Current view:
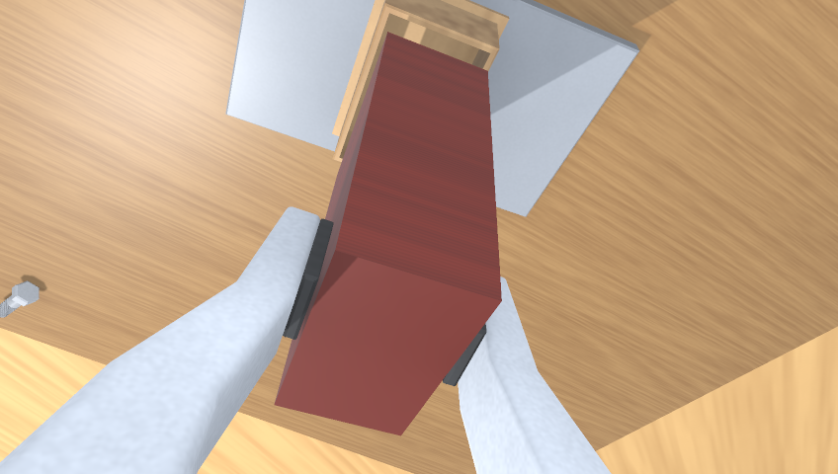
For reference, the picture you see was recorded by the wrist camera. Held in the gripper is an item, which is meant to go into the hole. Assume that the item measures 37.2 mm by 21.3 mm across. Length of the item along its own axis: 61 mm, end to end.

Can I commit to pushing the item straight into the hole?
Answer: Yes. It's lined up and straight, so guide it straight in.
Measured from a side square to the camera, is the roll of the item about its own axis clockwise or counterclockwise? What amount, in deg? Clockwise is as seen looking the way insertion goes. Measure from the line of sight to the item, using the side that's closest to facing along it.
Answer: 13.0° clockwise
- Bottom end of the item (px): (406, 126)
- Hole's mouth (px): (408, 109)
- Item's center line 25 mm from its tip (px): (396, 199)
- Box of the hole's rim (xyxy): [339, 12, 490, 186]
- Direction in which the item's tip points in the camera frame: [0.06, -0.68, 0.73]
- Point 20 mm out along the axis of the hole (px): (401, 160)
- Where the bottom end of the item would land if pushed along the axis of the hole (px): (409, 109)
